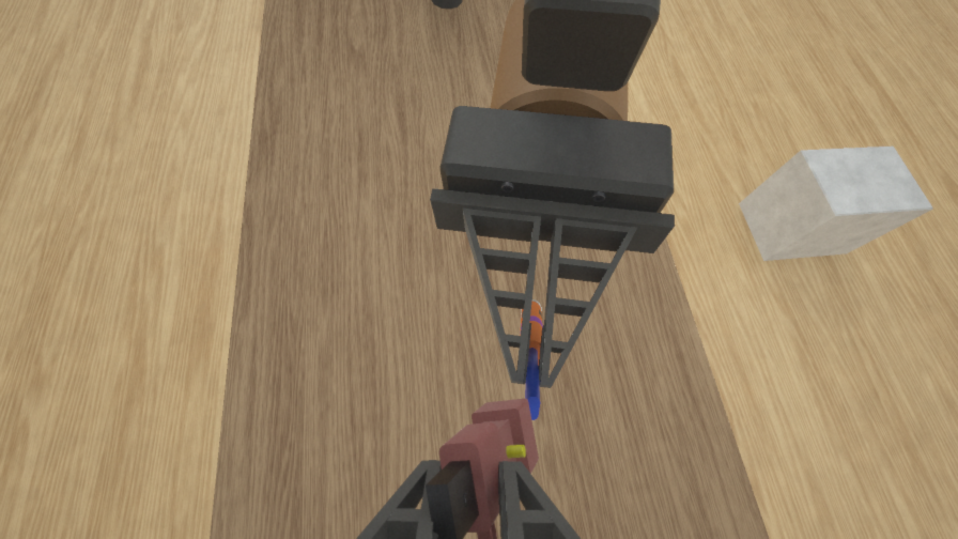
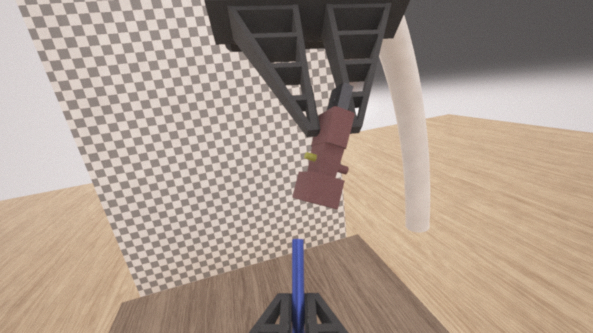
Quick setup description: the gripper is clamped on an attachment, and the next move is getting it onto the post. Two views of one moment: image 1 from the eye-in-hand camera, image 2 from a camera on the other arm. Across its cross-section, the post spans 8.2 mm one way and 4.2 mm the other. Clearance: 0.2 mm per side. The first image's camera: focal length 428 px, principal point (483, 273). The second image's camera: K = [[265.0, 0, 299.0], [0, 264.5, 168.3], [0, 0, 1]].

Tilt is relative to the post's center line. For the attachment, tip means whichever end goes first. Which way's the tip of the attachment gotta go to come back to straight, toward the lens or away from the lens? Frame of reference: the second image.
Toward
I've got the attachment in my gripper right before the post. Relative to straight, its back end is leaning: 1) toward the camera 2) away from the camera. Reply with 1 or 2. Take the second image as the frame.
1
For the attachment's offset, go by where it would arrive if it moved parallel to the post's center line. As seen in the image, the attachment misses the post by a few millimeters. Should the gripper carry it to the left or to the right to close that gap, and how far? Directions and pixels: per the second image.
To the left, 6.0 mm
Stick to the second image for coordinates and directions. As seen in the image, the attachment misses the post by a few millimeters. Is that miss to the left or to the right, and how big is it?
To the right, 6.0 mm
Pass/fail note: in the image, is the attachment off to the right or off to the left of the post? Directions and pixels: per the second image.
Off to the right
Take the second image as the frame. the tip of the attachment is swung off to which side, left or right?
left
